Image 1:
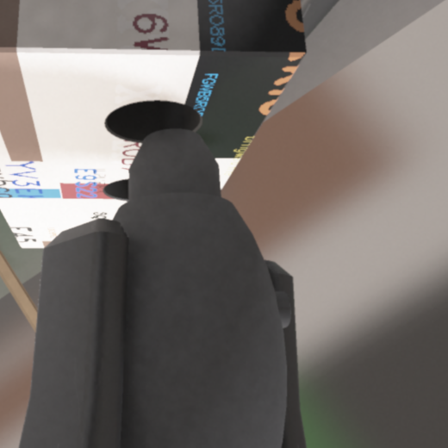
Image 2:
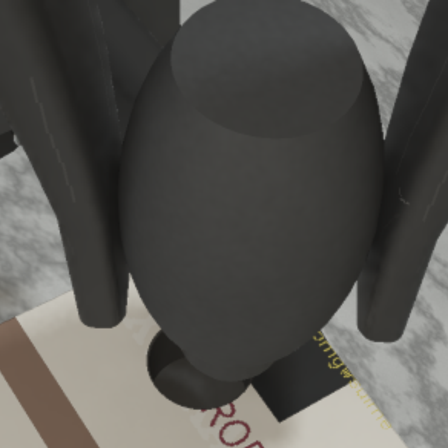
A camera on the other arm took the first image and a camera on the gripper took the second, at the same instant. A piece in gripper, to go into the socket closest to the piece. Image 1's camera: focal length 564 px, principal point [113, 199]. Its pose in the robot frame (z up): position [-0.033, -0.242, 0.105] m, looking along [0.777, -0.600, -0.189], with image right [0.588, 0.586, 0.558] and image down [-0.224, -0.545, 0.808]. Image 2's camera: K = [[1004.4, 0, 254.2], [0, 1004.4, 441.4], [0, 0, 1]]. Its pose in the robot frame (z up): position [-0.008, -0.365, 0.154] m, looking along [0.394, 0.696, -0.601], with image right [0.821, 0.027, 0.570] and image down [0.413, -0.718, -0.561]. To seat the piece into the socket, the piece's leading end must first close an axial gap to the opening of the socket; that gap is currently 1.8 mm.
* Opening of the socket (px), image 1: [153, 123]
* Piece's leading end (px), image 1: [172, 141]
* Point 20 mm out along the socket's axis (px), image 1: [156, 277]
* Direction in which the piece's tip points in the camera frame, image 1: [0.00, -0.95, 0.31]
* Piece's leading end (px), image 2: [228, 352]
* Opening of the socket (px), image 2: [201, 360]
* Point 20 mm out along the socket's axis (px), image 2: [208, 259]
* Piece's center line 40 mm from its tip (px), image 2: [263, 96]
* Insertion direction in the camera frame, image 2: [-0.08, 0.42, 0.91]
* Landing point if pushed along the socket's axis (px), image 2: [227, 360]
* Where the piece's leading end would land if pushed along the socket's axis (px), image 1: [172, 128]

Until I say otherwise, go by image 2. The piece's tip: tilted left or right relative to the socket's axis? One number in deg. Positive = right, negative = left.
0

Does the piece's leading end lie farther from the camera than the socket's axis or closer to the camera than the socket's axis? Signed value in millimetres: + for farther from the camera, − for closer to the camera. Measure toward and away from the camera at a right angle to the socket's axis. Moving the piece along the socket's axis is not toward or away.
0

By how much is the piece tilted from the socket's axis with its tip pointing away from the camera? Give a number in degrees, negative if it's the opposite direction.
0

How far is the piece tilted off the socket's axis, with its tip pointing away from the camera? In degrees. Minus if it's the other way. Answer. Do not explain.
0
